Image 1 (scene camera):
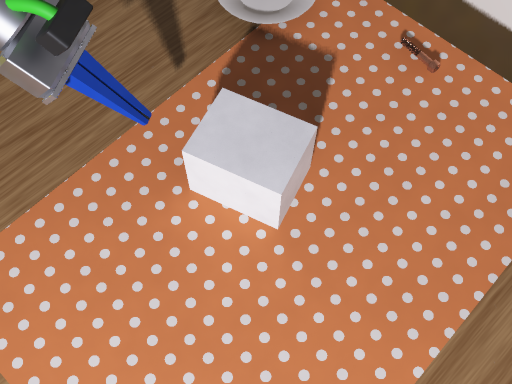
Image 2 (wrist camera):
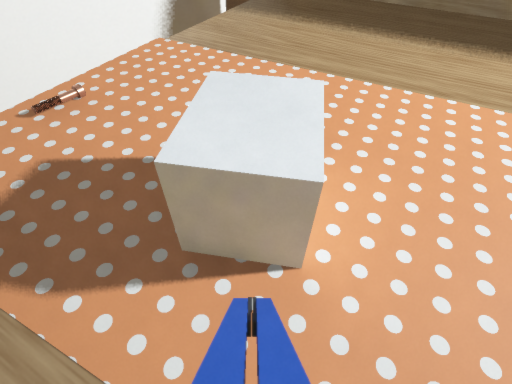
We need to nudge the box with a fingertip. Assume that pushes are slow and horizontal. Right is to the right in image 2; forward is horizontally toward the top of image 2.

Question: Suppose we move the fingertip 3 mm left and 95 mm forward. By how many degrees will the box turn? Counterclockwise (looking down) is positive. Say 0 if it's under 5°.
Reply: 0

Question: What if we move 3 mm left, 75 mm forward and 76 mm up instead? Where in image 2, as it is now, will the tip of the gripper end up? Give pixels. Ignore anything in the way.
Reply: [246, 34]

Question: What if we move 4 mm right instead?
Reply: [263, 303]
